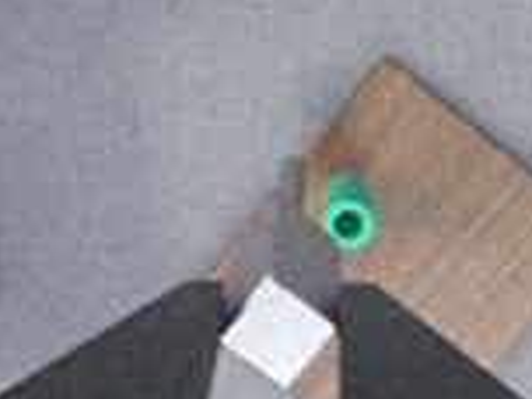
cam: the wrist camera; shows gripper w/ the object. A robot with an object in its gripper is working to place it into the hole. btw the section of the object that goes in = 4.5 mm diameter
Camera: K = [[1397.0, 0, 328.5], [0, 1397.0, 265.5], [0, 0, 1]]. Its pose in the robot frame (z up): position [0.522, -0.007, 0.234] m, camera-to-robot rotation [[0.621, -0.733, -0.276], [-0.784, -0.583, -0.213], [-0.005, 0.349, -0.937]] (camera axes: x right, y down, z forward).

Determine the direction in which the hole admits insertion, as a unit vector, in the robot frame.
[0.00, 0.00, -1.00]
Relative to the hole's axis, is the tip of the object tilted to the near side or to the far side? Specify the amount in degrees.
0°
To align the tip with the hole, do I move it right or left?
right
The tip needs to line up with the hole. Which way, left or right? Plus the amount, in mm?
right, 9.1 mm
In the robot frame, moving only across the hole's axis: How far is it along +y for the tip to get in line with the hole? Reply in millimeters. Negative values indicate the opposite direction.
-14.3
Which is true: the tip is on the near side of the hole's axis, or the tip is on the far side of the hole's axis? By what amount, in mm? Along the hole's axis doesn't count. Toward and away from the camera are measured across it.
near side, 11.6 mm
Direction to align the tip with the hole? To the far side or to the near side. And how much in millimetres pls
far side, 11.6 mm
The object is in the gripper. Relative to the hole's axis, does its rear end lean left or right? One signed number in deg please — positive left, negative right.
0
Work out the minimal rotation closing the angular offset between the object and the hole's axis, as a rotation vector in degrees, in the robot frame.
[0, 0, 0]
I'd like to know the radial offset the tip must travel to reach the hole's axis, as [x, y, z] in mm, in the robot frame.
[-3.9, -14.3, 0.0]
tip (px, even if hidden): [292, 168]
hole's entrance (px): [348, 224]
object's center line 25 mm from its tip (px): [287, 221]
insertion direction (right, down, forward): [0.00, -0.35, 0.94]
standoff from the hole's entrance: 8.1 mm
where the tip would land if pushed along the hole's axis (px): [293, 154]
